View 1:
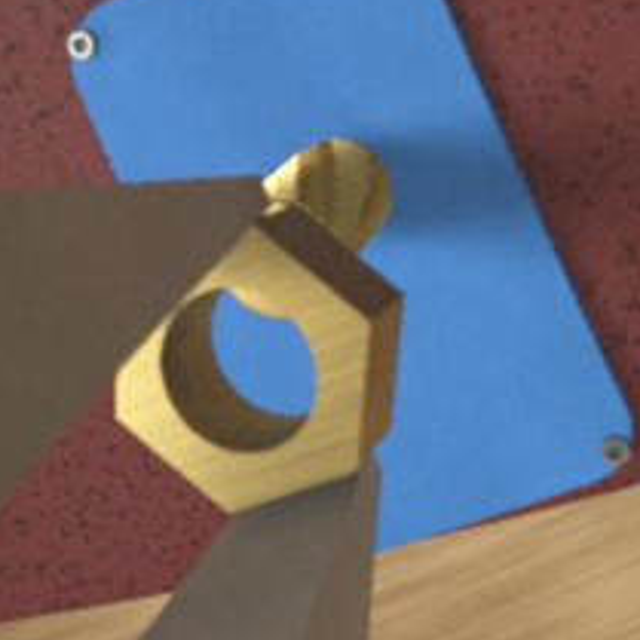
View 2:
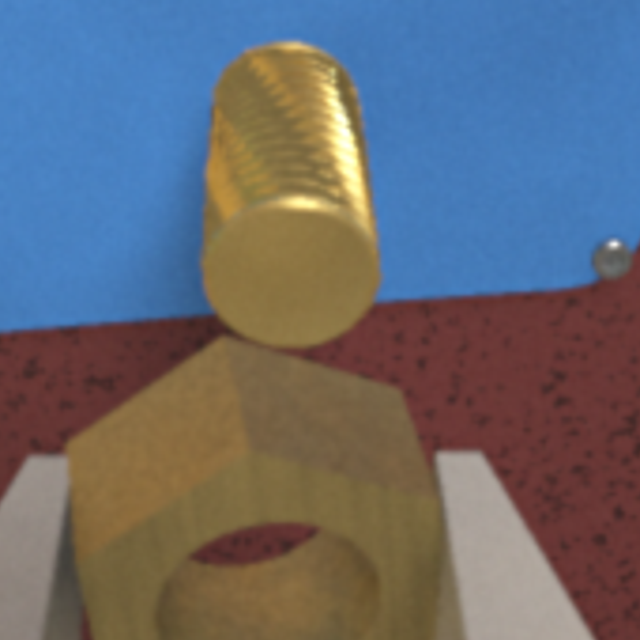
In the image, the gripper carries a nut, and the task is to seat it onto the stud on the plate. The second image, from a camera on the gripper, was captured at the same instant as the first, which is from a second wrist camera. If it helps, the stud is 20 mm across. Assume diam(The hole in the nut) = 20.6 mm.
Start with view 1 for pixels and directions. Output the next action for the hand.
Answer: Swing the nut's back end 2° right and 8° toward the bottom of the picture, pivoting on its leading end. Shift the nut 9.1 mm left and 2.6 mm toward the top of the picture. Then push it straight on.
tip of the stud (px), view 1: (273, 260)
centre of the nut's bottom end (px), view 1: (283, 340)
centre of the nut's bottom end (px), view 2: (242, 488)
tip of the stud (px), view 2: (291, 278)
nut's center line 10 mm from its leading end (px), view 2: (257, 557)
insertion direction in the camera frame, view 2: [0.01, -0.63, 0.78]
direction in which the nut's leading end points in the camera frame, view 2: [-0.14, -0.62, 0.77]
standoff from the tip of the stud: 25.6 mm
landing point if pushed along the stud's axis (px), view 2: (244, 339)
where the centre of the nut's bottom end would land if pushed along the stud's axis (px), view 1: (331, 277)
